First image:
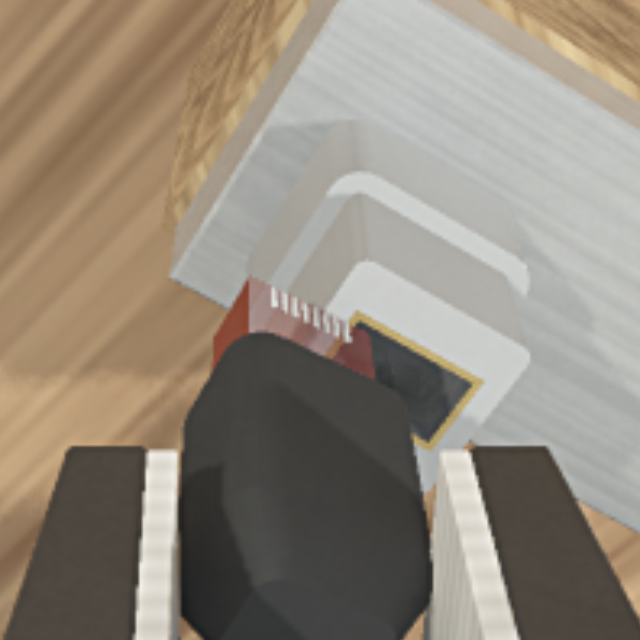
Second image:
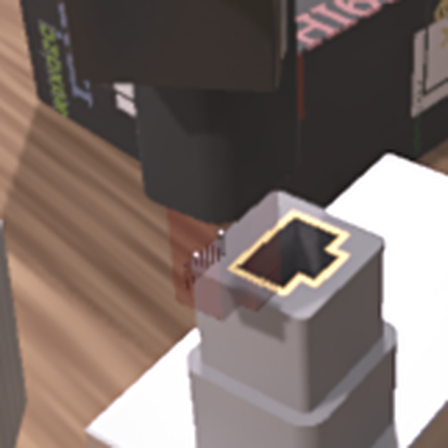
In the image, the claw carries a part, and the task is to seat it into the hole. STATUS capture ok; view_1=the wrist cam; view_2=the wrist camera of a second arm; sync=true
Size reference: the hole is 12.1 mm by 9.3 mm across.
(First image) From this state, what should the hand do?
Roll the part 3° clockwise, as seen from its rear end. Shift the part 0.87 cm right and 0.69 cm to the far side. Then push it straight in.
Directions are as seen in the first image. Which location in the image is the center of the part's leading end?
x=290, y=334
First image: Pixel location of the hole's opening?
x=394, y=382
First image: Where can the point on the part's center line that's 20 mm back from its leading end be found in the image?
x=297, y=454
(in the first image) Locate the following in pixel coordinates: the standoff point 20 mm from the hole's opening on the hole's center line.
x=409, y=502
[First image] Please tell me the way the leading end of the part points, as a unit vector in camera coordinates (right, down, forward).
[0.02, -0.54, 0.84]
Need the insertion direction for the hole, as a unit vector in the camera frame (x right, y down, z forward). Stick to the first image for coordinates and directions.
[0.04, -0.54, 0.84]
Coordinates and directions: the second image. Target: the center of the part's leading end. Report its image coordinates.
x=229, y=284
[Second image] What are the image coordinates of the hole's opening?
x=289, y=251
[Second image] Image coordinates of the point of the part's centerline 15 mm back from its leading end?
x=222, y=178
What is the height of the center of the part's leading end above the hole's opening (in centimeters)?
0.26
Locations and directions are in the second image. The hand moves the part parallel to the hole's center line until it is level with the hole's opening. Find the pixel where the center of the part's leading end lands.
x=230, y=301
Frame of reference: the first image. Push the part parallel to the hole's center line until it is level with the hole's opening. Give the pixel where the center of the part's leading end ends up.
x=290, y=320
